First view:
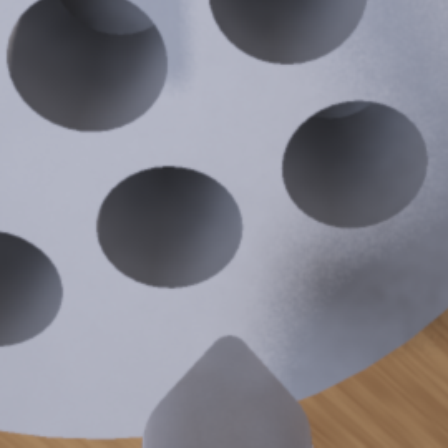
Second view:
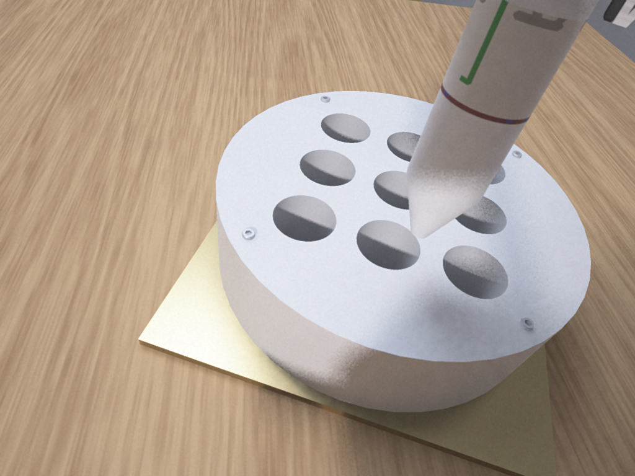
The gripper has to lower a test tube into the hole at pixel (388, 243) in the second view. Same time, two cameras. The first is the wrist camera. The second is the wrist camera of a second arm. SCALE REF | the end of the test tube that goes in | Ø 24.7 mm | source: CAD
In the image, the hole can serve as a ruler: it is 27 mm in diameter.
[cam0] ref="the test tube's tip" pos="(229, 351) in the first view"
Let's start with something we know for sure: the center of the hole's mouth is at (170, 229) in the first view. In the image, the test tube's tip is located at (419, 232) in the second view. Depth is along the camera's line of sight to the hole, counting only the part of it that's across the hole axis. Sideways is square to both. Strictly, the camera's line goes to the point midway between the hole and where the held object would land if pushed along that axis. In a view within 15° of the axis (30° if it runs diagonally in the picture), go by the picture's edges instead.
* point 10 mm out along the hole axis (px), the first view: (166, 261)
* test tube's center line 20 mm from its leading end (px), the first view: (227, 433)
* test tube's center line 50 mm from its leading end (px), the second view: (484, 100)
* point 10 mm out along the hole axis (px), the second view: (395, 227)
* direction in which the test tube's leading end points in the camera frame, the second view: [-0.19, 0.71, 0.68]
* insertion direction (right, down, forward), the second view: [-0.14, 0.66, 0.74]
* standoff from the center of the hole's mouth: 23 mm
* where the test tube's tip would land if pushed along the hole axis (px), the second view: (400, 271)
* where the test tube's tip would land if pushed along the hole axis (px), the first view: (229, 268)
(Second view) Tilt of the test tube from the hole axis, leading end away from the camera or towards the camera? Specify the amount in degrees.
towards, 5°
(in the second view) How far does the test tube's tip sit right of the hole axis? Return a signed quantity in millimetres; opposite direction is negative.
9
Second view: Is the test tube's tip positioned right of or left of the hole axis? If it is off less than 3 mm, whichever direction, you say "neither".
right
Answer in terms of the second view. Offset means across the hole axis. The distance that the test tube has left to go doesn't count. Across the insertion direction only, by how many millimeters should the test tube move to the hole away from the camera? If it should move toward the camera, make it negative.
+11 mm
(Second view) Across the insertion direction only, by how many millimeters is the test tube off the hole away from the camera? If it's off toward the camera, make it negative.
-11 mm
